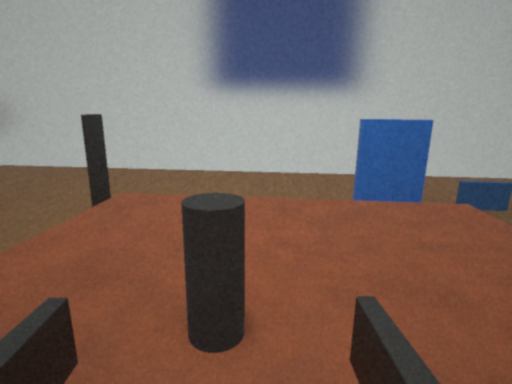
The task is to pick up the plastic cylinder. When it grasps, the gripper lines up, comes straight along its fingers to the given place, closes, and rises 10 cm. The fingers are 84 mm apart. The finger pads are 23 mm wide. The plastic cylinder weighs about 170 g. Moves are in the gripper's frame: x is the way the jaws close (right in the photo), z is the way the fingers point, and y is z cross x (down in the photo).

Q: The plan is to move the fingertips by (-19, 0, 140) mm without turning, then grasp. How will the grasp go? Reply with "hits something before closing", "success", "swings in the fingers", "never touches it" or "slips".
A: success
